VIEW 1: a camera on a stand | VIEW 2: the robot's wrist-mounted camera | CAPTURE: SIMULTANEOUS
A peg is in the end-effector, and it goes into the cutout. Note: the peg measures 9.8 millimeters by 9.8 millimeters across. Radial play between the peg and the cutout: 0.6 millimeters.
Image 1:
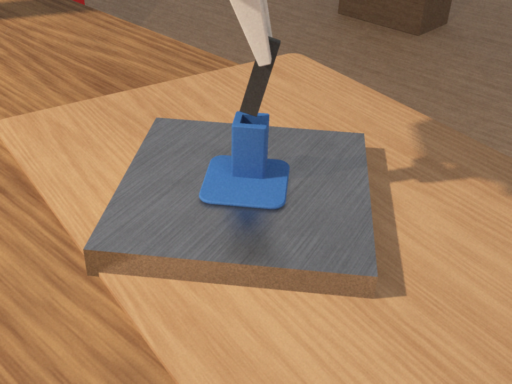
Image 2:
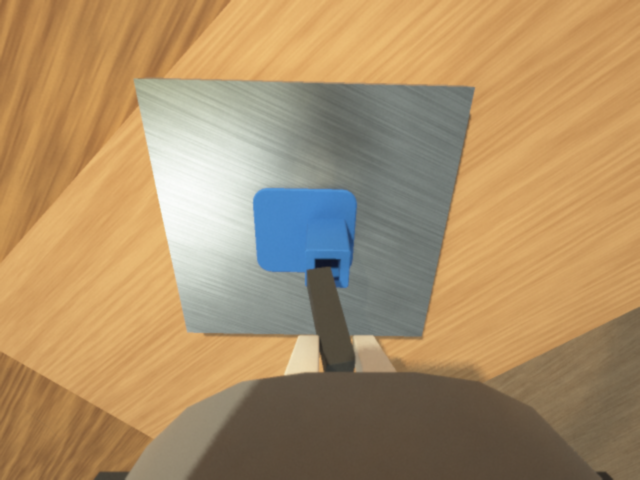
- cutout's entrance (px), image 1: (251, 119)
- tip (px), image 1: (248, 111)
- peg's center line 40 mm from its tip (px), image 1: (271, 40)
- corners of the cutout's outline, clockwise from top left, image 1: (242, 114), (261, 115), (259, 124), (239, 123)
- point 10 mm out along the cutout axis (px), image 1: (251, 103)
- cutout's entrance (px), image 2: (327, 269)
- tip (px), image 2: (318, 275)
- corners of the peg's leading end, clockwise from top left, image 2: (306, 269), (330, 266), (329, 282), (306, 284)
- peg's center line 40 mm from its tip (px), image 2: (339, 367)
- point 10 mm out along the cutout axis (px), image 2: (327, 283)
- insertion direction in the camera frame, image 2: [0.00, -0.46, 0.89]
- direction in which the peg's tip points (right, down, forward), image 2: [-0.18, -0.67, 0.72]
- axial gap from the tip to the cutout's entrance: 6 mm
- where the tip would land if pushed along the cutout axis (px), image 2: (318, 267)
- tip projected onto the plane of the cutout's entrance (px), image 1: (248, 122)
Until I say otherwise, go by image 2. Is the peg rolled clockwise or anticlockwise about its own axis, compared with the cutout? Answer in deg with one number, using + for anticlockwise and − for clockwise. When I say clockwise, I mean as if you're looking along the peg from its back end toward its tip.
1
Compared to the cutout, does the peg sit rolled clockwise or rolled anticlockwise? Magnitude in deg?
anticlockwise, 1°
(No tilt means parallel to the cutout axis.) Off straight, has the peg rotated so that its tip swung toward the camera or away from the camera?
Toward the camera
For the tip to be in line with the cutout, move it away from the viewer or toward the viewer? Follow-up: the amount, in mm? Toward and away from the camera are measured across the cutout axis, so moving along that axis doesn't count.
away, 1 mm
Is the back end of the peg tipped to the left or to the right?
right
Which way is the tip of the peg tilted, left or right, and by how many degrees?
Left, 10 degrees
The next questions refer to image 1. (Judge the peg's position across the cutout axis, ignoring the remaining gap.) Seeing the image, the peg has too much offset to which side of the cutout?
The left
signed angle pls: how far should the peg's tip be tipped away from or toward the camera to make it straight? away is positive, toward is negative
+9°
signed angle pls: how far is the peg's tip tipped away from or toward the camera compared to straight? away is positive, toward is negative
-9°
